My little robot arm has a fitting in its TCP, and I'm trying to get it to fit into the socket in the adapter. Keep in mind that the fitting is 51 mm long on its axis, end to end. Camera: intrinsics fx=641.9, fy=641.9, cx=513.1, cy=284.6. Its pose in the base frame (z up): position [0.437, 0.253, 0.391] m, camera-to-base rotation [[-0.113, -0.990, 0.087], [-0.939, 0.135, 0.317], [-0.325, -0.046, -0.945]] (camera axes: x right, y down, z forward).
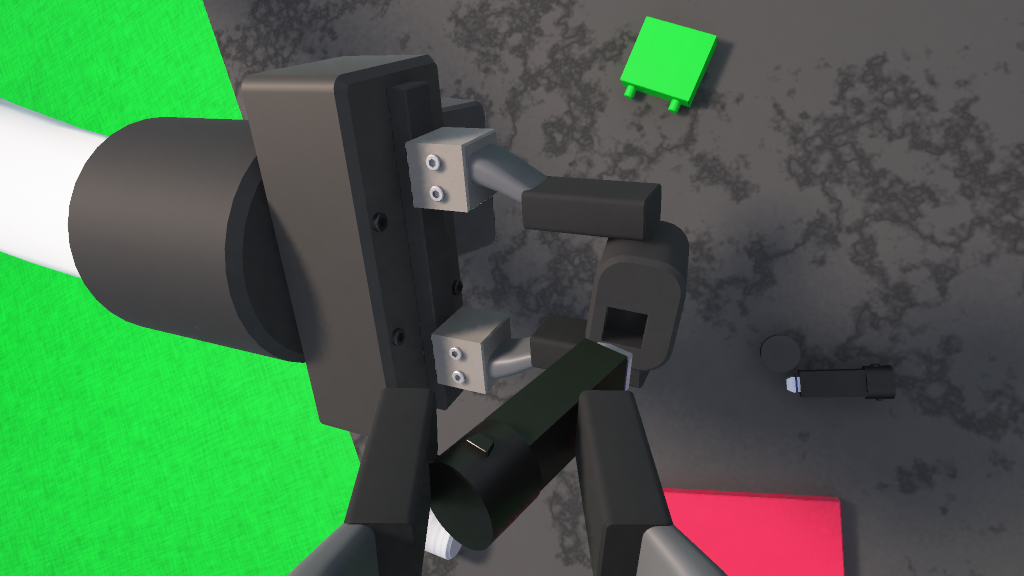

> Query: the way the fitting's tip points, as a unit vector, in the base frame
[0.37, -0.43, -0.82]
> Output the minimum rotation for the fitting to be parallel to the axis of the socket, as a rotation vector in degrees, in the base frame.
[20, -5, 12]
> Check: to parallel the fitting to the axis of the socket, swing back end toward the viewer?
yes
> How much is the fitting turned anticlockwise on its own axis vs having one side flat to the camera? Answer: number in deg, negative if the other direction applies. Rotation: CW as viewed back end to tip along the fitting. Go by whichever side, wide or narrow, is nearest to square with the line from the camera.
32
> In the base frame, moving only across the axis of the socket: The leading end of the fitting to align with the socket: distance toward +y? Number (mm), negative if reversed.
0.5
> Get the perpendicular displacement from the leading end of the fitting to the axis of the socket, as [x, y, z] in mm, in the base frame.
[0.2, 0.5, 0.1]
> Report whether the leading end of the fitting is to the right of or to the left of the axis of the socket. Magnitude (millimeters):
right, 0.6 mm
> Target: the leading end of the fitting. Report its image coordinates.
[620, 359]
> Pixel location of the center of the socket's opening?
[624, 328]
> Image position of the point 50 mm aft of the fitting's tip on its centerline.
[460, 503]
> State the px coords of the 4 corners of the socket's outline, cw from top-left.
[607, 307], [648, 315], [641, 349], [601, 340]
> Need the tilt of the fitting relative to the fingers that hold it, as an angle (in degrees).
40 degrees
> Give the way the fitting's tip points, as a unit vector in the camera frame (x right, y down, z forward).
[0.63, -0.39, 0.67]
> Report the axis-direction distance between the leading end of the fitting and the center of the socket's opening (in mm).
12.7 mm
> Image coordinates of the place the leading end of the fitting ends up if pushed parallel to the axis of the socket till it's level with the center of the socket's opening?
[626, 328]
